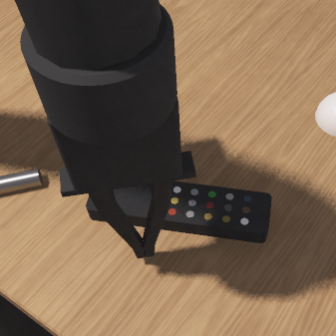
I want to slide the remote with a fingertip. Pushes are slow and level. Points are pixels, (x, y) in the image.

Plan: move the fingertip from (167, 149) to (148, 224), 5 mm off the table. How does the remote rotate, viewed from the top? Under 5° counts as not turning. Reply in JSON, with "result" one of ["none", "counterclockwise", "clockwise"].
{"result": "counterclockwise"}
